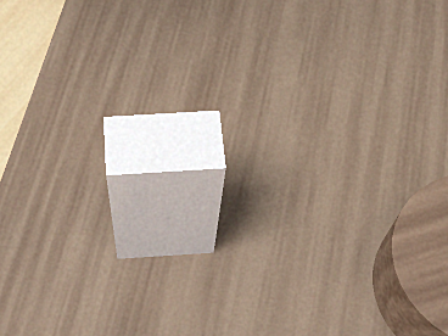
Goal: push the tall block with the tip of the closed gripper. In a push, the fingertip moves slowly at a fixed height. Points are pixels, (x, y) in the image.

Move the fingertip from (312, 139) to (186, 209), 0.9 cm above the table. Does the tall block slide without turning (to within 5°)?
Yes.
